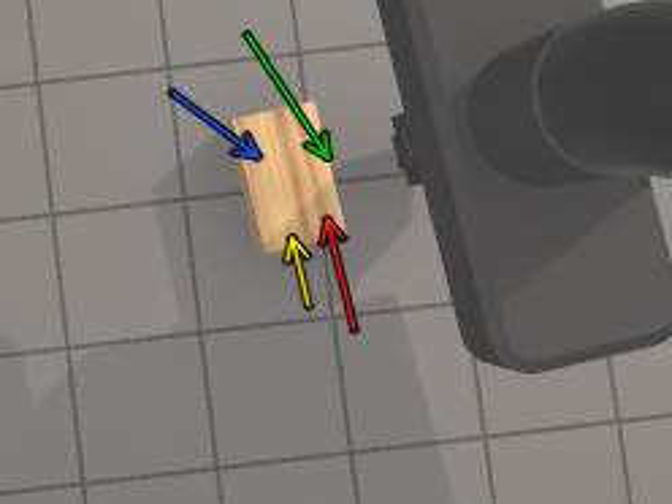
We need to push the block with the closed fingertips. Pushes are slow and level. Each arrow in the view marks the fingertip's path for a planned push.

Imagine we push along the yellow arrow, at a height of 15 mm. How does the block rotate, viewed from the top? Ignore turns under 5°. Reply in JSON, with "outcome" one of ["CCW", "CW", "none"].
{"outcome": "none"}
